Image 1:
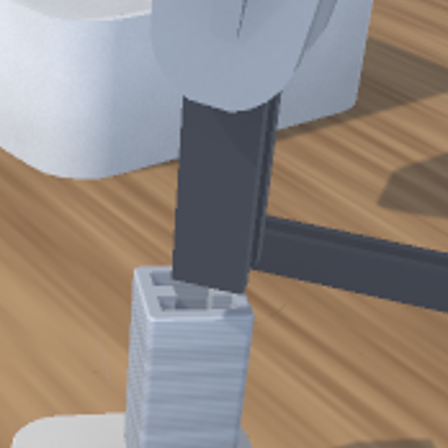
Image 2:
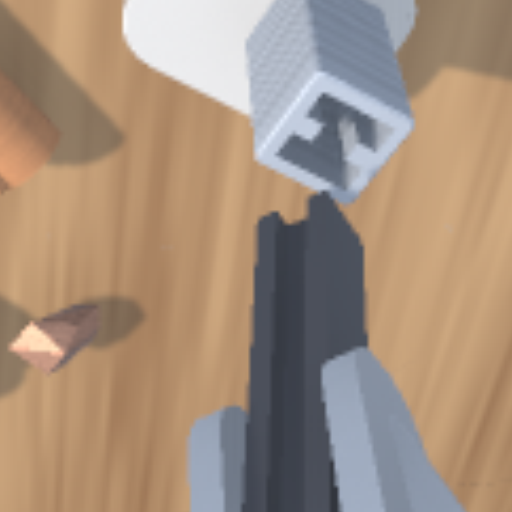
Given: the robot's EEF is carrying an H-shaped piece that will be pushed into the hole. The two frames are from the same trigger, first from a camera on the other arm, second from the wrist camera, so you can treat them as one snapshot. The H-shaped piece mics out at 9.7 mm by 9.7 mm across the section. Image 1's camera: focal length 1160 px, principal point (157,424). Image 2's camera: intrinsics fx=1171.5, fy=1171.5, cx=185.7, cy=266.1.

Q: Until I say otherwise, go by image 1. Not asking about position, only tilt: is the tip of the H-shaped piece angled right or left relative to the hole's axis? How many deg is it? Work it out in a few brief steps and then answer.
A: Tip at (216,268)
20 mm back along its center line: (229,132)
If it were straight, that would be at (231,124)
The difference has a component of 1.7 px left
At about 8.19 px/mm, that's 1.7 / 8.19 = 0.2 mm
Its back end leans asin(0.2 / 20) = 1° that way, so its tip points right
=> right, 1°
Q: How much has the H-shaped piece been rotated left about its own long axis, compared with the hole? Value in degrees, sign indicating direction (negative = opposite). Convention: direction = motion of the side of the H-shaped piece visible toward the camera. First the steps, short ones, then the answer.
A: Across its tip, its midline runs from (182,260) to (251,276)
Matched to the hole, that would run from (181,270) to (252,266)
So it's rolled about 27° left
=> 27
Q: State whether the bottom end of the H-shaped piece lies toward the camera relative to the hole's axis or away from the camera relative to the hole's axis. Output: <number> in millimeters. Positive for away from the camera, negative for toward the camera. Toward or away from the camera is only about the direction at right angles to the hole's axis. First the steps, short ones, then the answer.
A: Image 1: tip at (216,268), hole at (192,290)
Image 2: tip at (310,229), hole at (334,142)
Let g be the gap along the axis, d the offset away from image 1's camera, and s the offset to the right in image 1
s ≈ 3.0 mm
In image 1 it looks 3.1 mm out along the axis: 0.87 g + 0.49 d - 0.01 s = 3.1
In image 2 it looks -4.9 mm across the axis (right is positive): 0.84 d + 0.54 s = -4.9
Solving: g = 8.0 mm, d = -7.8 mm
=> -7.8
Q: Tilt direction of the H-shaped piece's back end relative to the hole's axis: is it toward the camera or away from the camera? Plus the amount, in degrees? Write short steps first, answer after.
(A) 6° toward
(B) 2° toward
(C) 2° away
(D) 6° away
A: If it were straight, the H-shaped piece would be seen about 62° from end-on
It's seen about 56° from end-on
Its back end leans 62 - 56 = 6° toward the camera, so its tip points away from the camera
=> A
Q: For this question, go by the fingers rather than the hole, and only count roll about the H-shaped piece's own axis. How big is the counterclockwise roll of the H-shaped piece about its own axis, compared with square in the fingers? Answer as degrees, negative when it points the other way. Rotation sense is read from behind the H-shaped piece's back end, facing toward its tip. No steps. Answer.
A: 0
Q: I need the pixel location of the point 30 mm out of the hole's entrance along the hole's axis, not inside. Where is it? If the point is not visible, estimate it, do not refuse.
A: (212,84)
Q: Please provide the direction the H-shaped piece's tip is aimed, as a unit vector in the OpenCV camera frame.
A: [-0.04, 0.74, 0.67]
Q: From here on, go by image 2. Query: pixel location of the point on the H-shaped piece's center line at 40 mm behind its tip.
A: (309,489)
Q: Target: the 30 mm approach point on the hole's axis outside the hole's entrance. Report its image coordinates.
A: (362,296)
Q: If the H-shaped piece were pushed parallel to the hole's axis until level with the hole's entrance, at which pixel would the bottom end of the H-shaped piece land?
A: (305,192)
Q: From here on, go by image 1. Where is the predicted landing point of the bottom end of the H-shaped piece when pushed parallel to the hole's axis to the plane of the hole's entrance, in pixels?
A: (211,320)
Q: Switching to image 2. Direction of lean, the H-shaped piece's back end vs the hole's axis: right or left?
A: left
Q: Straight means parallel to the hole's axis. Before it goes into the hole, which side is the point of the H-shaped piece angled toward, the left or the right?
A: It's angled toward the right.
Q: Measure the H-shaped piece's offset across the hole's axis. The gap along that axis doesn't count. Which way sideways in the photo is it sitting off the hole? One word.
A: left
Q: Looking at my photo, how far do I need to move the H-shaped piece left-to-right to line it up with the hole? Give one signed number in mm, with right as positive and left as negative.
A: +4.7 mm
